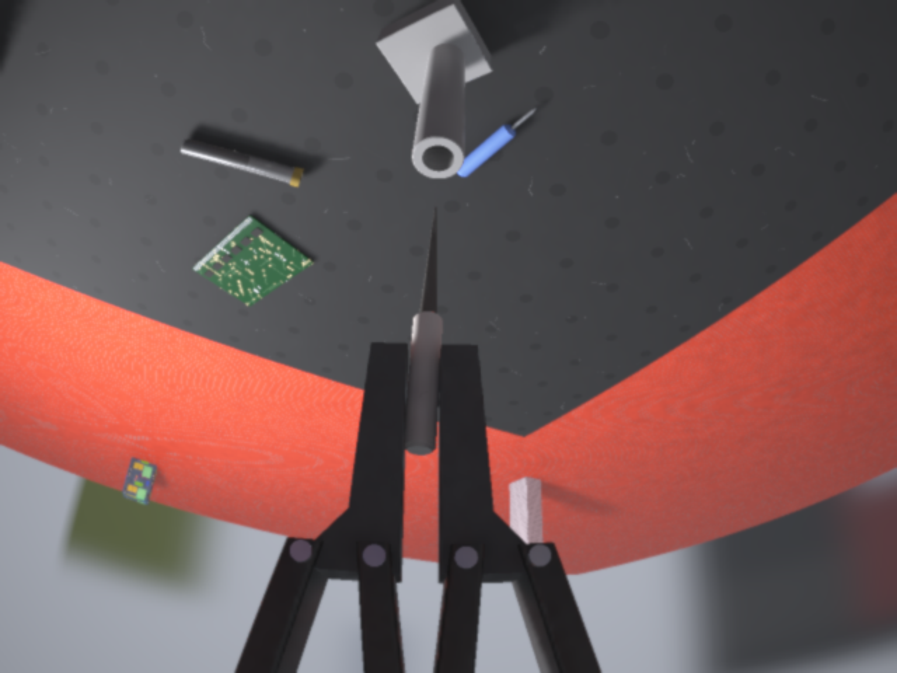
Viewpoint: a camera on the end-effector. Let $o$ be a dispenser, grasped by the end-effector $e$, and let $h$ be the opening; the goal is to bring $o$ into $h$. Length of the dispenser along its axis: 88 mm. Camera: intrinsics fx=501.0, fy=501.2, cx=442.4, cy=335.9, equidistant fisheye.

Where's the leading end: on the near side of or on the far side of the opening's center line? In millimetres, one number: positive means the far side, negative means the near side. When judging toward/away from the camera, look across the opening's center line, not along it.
15
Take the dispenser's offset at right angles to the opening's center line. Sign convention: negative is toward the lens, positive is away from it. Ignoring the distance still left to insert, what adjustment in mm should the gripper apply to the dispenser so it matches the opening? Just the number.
-15
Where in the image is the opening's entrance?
[438, 158]
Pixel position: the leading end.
[436, 208]
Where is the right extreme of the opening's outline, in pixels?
[454, 159]
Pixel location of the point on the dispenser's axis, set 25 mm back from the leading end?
[432, 259]
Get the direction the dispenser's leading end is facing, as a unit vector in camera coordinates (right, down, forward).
[0.04, -0.82, 0.58]
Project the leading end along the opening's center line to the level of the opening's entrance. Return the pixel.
[437, 193]
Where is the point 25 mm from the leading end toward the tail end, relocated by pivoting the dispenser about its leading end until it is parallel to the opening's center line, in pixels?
[432, 259]
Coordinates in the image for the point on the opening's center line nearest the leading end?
[437, 172]
